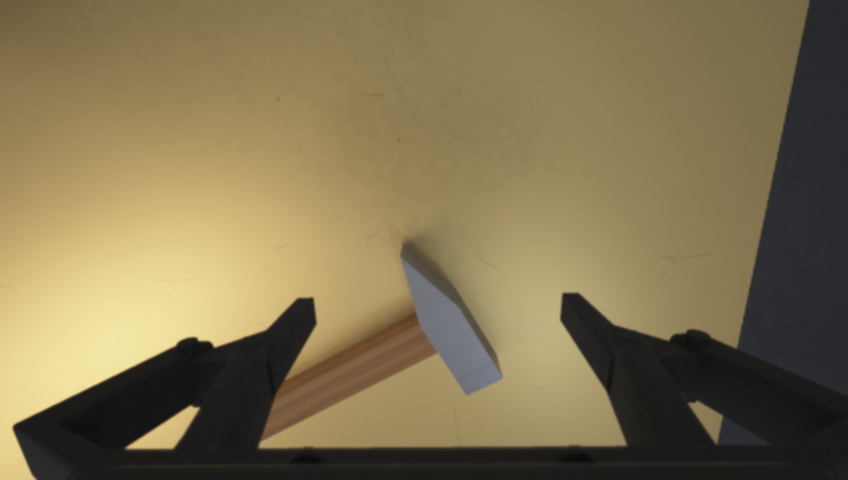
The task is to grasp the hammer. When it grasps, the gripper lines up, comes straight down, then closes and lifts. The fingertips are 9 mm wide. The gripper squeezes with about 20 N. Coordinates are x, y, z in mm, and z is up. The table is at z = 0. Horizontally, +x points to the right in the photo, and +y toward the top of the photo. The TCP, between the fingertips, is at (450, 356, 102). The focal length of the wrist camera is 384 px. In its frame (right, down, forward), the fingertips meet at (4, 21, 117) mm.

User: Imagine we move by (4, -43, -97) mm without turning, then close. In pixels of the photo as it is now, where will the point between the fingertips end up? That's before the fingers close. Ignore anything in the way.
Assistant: (441, 297)

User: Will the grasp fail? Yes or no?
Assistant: No
